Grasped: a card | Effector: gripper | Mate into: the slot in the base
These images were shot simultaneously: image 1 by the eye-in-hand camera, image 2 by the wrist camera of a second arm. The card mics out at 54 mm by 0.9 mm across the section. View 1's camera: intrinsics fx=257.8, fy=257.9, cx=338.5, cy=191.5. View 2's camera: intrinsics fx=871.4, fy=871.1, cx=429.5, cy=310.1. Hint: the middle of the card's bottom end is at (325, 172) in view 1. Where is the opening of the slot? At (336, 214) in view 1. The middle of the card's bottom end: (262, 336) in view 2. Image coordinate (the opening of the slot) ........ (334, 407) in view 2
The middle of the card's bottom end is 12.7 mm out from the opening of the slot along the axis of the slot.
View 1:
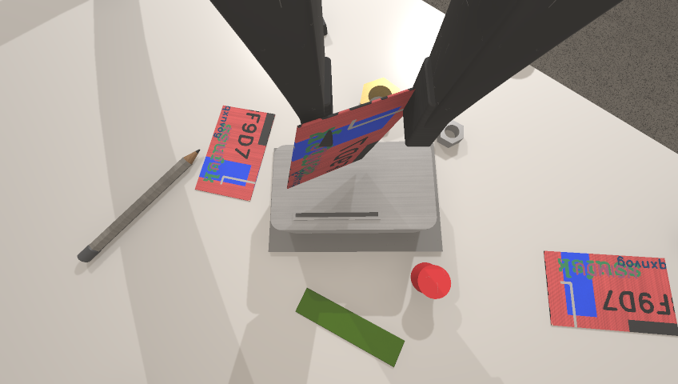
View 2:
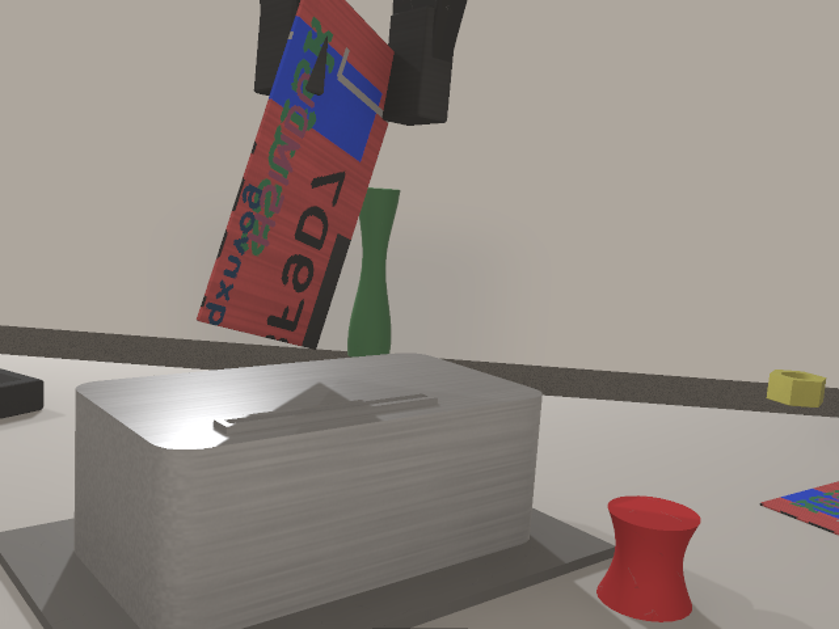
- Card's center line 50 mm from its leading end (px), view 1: (345, 143)
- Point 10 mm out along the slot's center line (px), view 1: (335, 212)
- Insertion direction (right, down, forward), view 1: [0.07, 0.21, 0.97]
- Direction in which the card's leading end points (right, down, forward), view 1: [-0.23, 0.20, 0.95]
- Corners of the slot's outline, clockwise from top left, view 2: (223, 420), (421, 393), (429, 396), (229, 423)
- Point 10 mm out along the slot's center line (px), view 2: (336, 366)
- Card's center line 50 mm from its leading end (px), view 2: (322, 152)
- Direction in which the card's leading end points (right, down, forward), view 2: [-0.30, 0.95, -0.05]
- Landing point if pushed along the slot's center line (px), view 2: (260, 385)
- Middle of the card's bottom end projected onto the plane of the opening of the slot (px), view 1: (328, 177)

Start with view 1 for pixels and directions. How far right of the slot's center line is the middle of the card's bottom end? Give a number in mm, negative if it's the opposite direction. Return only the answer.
-5.8

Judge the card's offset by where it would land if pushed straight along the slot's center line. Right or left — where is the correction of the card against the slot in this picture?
Right

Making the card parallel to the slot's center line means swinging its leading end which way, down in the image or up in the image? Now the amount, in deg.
0°

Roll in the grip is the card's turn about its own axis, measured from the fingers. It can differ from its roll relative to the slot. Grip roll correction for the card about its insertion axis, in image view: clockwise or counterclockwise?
clockwise

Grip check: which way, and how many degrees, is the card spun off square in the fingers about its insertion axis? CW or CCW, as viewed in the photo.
CCW 26°

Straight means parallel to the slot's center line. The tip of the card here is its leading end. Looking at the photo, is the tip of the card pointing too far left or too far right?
It's pointing too far left.

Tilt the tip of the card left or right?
Right

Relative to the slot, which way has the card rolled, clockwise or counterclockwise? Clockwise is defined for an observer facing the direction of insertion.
Counterclockwise

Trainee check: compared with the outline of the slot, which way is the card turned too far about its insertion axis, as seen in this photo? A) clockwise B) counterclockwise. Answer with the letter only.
B

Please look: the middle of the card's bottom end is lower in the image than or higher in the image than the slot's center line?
Higher

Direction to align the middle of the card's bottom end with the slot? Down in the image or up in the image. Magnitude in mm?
Down, 25.8 mm

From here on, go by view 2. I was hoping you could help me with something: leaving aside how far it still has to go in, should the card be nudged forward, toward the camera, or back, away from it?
forward

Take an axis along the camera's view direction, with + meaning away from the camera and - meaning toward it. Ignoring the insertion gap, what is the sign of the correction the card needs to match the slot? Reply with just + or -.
-
